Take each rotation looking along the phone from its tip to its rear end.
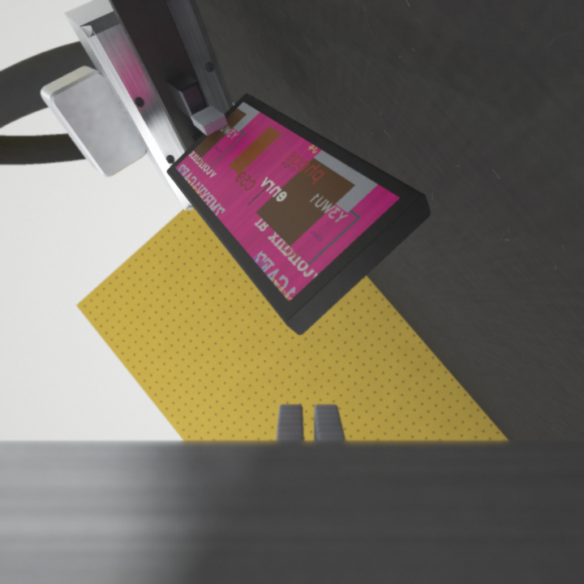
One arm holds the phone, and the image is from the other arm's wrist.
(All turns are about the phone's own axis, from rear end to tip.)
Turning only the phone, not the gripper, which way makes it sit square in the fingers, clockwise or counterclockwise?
clockwise
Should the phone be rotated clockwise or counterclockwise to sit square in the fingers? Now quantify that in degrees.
clockwise, 16°
